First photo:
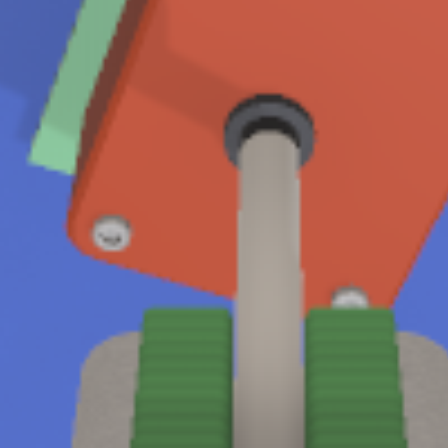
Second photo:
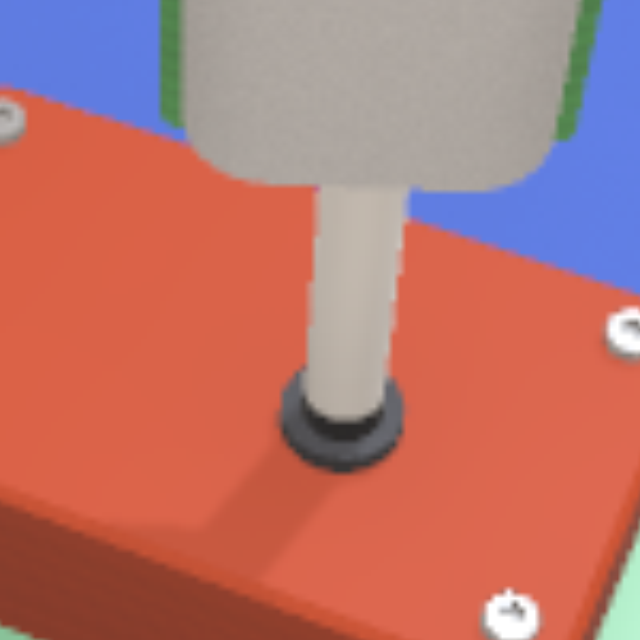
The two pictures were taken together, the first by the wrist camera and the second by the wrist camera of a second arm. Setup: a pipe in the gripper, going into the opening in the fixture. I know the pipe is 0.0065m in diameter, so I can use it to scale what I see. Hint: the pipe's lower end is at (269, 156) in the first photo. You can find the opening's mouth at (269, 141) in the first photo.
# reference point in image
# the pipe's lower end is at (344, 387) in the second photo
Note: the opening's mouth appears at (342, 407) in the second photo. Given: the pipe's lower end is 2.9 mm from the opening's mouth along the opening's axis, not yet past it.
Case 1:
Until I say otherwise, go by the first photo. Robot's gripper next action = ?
It's lined up and straight, so slide it straight in.
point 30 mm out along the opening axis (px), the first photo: (269, 309)
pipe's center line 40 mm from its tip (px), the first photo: (268, 397)
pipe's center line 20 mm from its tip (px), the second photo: (359, 235)
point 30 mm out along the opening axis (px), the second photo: (364, 174)
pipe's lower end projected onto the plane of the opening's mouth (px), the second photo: (342, 407)
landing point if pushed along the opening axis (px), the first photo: (269, 141)

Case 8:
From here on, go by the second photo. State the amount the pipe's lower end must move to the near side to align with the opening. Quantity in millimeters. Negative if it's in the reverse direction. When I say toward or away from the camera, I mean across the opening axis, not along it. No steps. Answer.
0.0

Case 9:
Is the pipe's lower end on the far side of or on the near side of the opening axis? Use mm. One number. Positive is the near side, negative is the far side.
0.0
